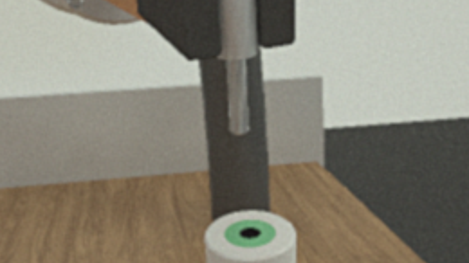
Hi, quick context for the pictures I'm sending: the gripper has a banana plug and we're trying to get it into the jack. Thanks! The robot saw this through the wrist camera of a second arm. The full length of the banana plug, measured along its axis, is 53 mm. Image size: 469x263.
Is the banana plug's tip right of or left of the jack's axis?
Left

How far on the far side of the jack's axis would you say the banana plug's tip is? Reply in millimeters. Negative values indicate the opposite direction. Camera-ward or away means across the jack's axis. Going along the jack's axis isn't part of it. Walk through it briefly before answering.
Leading end at [239, 132], jack at [250, 233]
Gap along the axis ≈ 11.4 mm
Pushed straight in, it lands at [241, 178]
Its miss has a component of 54.8 px away from the camera
Scale that way ≈ 2.37 px/mm
Offset = 54.8 / 2.37 = 23.1 mm
So: 23.1
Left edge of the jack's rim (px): [238, 233]
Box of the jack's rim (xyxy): [238, 227, 261, 239]
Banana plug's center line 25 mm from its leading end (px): [233, 20]
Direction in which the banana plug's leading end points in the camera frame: [0.05, 0.92, 0.39]
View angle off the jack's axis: 58°
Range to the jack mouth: 13.6 cm
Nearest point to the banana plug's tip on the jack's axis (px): [247, 181]
